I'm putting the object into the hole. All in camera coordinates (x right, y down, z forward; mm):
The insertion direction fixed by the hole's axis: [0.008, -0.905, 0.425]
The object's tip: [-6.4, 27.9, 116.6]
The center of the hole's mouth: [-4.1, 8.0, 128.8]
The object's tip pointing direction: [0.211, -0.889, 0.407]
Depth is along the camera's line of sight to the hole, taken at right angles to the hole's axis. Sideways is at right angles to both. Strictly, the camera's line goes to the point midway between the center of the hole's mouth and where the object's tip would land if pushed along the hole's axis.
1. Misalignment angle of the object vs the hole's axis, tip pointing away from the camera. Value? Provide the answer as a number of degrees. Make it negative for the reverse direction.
-1

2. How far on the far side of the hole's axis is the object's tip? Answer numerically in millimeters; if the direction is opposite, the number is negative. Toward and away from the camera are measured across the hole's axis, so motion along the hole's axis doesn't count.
-2.5

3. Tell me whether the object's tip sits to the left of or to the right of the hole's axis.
left

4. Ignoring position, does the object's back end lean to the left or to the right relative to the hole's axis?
left
